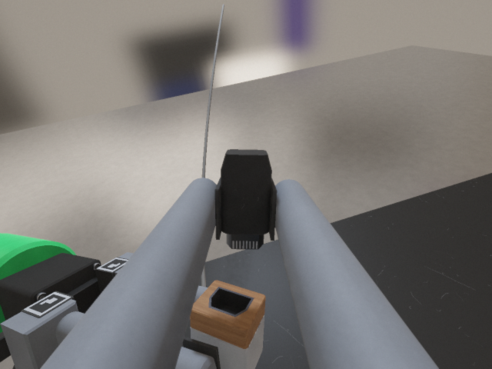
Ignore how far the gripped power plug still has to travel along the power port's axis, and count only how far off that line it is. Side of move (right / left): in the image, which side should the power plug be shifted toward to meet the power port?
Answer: Left
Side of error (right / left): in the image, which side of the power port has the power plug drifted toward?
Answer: Right
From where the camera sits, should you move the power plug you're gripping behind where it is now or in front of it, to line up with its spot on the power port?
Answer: In front
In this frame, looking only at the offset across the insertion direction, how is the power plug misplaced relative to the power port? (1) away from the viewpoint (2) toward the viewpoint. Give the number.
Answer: 1
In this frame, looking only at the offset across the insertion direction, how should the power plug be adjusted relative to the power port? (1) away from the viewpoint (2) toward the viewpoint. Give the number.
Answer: 2
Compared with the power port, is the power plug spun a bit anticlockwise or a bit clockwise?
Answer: anticlockwise
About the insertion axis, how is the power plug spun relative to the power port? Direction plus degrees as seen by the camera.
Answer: CCW 23°
